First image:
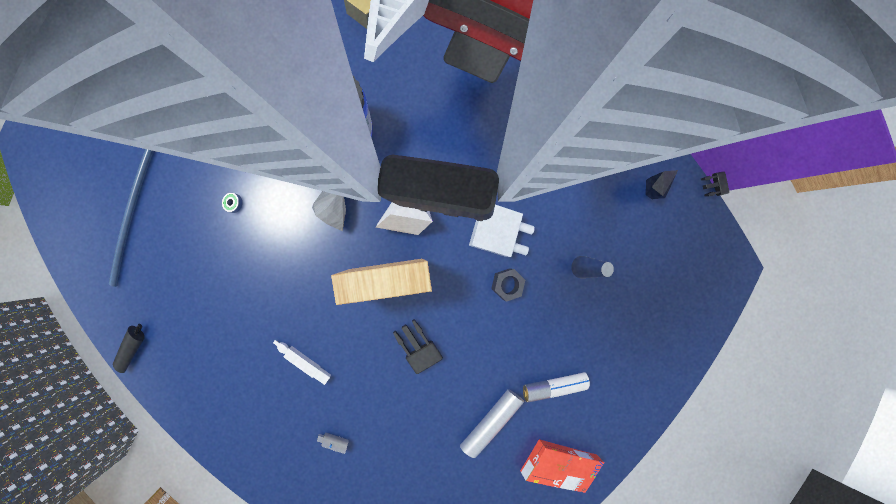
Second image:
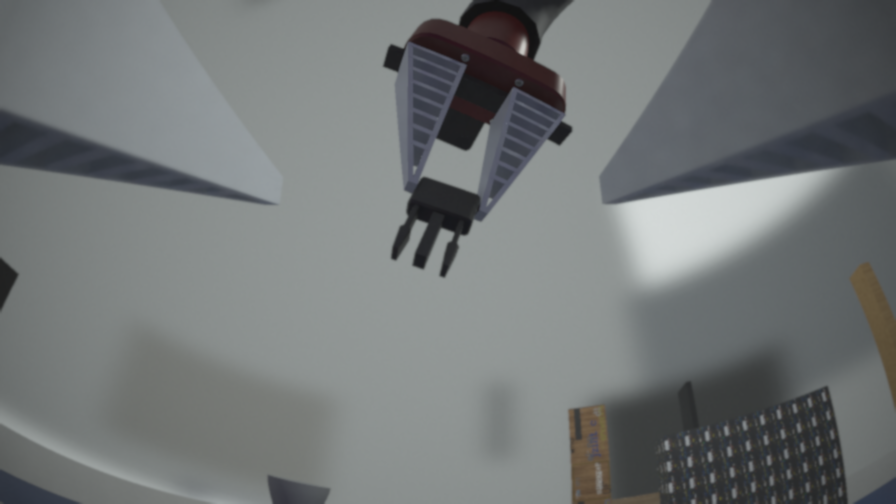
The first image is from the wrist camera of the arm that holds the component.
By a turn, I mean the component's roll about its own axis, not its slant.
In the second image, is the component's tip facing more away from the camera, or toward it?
toward

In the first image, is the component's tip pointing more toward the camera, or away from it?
away

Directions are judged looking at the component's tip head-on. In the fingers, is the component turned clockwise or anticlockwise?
anticlockwise

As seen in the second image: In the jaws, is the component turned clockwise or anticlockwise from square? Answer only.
anticlockwise
